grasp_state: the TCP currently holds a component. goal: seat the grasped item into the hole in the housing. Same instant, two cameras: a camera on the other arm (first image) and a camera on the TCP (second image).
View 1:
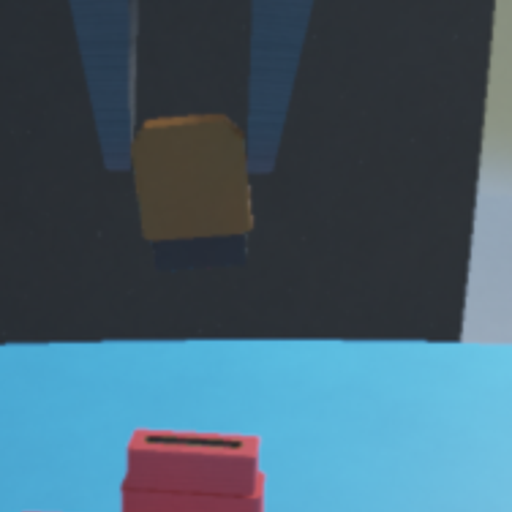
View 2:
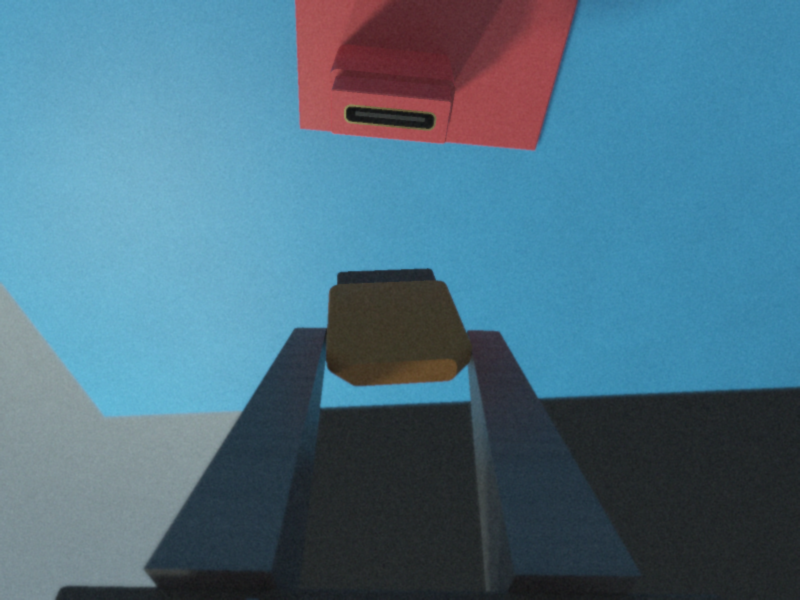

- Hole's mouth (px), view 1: (193, 441)
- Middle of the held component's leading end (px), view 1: (201, 265)
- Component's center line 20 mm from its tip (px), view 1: (194, 205)
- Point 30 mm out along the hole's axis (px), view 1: (194, 345)
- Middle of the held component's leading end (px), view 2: (385, 276)
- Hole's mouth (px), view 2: (390, 117)
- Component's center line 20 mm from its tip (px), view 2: (391, 309)
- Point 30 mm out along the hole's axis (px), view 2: (387, 161)
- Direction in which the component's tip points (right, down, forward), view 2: [-0.10, -0.46, 0.88]
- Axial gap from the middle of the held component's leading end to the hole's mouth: 45.2 mm
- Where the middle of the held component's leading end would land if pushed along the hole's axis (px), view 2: (389, 195)
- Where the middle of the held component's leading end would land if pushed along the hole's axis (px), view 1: (200, 404)
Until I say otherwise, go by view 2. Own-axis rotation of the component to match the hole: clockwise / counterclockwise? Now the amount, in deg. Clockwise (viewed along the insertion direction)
4° clockwise
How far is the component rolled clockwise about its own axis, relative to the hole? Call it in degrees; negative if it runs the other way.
-4
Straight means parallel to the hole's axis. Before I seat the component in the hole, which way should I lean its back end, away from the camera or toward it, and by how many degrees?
Away from the camera, by 14 degrees.
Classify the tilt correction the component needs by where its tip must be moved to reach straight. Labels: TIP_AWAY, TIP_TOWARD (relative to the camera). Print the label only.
TIP_TOWARD
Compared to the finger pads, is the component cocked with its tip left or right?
Left
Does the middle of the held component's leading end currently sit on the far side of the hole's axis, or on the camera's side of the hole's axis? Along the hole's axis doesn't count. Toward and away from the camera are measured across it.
Far side
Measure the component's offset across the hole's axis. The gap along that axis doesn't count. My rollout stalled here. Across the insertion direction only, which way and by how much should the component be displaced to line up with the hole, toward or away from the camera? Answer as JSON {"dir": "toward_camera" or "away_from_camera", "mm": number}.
{"dir": "toward_camera", "mm": 27.9}
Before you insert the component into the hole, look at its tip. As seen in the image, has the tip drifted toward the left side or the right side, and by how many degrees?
The left side, 5 degrees
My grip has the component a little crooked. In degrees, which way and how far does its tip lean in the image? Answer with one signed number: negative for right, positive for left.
5°
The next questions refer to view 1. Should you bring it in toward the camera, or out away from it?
In toward the camera
